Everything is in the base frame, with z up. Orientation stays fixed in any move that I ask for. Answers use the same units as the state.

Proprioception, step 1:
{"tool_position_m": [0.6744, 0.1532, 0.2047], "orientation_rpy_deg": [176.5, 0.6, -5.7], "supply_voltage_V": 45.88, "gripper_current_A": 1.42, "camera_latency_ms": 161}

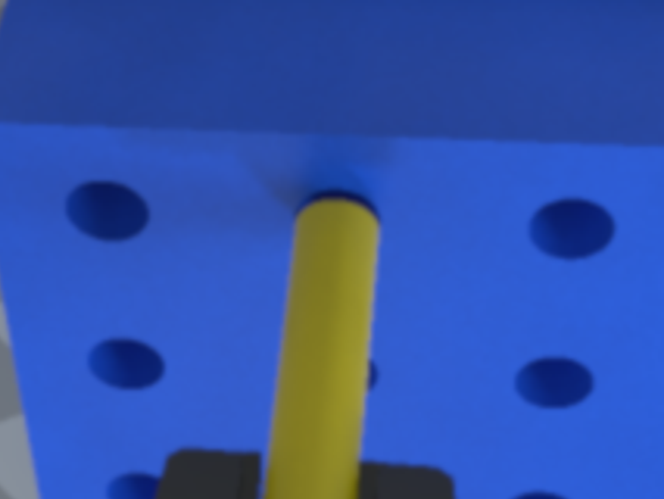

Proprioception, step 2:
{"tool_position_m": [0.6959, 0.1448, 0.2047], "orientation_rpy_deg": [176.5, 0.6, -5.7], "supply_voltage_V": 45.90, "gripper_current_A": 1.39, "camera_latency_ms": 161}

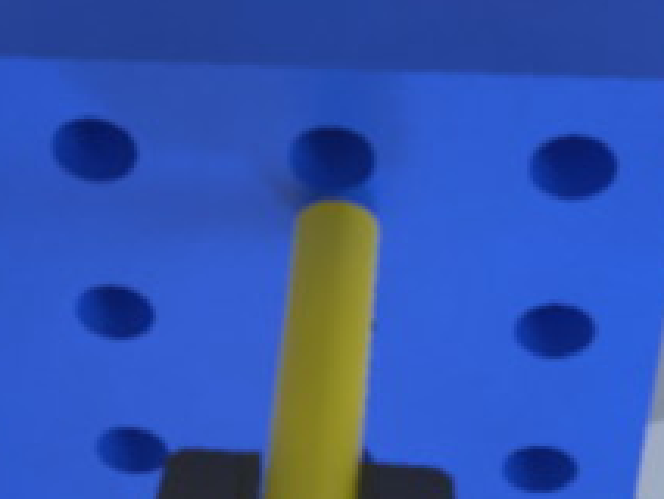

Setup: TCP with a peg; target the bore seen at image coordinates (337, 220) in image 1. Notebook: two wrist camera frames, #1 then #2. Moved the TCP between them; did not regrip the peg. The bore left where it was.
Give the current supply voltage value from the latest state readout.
45.90 V

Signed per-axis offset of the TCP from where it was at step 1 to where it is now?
[0.0215, -0.0084, 0.0000]

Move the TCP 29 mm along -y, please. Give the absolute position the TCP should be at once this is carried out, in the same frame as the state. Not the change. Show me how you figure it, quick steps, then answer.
Now at [0.6959, 0.1448, 0.2047]
Move by [0.0000, -0.0290, 0.0000]
x: 0.6959 + 0.0000 = 0.6959
y: 0.1448 - 0.0290 = 0.1158
z: 0.2047 + 0.0000 = 0.2047
=> [0.6959, 0.1158, 0.2047]
